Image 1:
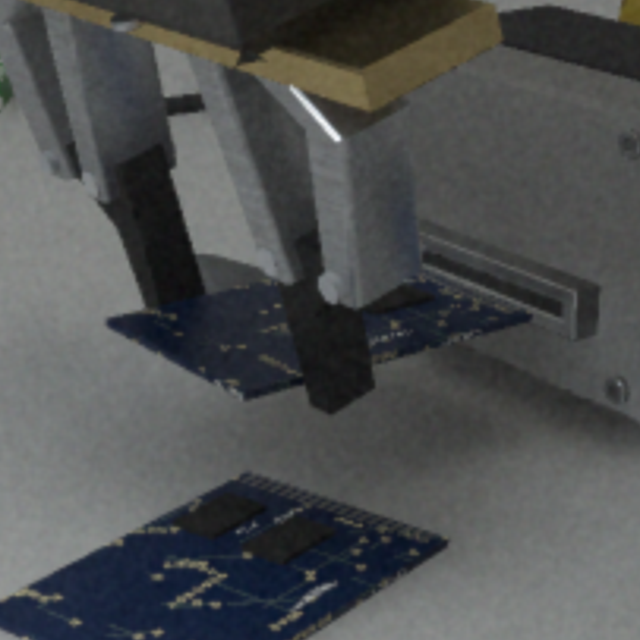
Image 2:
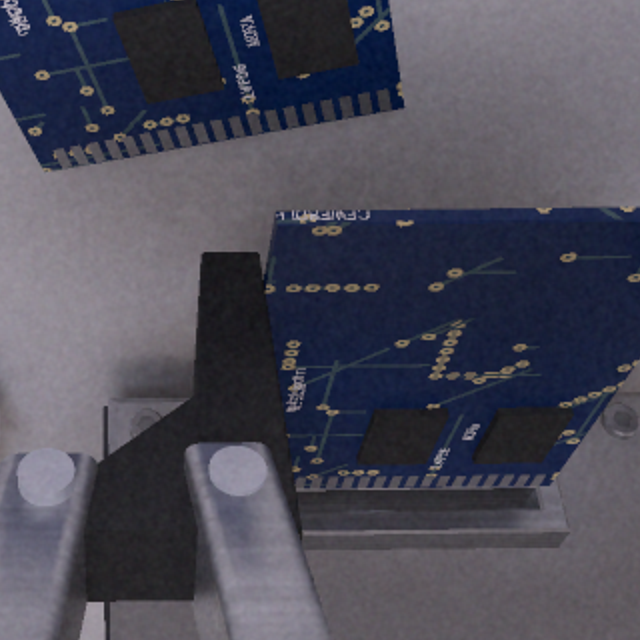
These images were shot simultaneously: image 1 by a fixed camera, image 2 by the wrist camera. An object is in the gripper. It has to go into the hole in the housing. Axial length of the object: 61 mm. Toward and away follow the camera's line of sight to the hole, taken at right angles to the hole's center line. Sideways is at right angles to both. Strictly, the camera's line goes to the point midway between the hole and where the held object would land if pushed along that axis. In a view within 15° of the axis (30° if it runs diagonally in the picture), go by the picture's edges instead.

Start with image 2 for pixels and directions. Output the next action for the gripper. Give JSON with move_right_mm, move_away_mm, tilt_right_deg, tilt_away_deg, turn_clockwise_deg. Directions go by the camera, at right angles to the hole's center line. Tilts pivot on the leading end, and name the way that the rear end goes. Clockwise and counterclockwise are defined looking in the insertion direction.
{"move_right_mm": -0.2, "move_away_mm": 0.3, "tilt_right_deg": 0, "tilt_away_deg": 0, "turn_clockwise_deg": 0}
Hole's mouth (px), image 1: (481, 280)
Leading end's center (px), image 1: (455, 285)
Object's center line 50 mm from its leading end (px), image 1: (227, 343)
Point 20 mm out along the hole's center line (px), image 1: (396, 302)
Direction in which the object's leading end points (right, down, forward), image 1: [0.77, -0.19, 0.61]
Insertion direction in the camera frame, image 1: [0.77, -0.19, 0.61]
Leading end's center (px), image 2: (388, 482)
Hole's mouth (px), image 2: (379, 498)
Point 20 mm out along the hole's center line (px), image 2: (407, 435)
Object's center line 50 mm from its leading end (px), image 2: (478, 278)
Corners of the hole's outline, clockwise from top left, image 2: (220, 490), (536, 486), (541, 507), (221, 511)
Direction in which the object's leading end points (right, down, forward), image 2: [0.01, 0.60, 0.80]
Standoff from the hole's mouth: 6.2 mm
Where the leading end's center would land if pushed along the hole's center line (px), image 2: (380, 501)
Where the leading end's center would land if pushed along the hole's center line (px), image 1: (481, 278)
